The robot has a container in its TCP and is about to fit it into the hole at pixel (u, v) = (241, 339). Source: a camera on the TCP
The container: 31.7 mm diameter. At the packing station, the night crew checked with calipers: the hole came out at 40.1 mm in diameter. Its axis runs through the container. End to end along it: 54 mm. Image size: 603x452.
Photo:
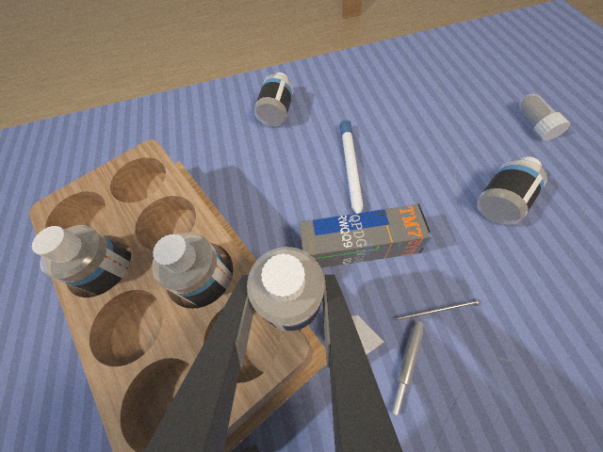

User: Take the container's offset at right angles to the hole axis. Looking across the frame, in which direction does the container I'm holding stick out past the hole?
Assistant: To the right.
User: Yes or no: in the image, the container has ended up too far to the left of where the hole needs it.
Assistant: No
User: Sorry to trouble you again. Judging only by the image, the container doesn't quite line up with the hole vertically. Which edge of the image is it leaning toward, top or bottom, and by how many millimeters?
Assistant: Top, 18.8 mm
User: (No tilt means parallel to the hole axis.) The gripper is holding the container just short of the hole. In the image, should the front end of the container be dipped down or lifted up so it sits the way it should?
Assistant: down
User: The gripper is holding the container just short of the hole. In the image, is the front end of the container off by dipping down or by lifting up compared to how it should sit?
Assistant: up
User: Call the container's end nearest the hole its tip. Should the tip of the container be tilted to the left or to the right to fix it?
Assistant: The tip should be tilted to the right.
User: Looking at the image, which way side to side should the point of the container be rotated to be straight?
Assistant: Right
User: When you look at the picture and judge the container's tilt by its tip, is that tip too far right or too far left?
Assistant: The tip is too far left.
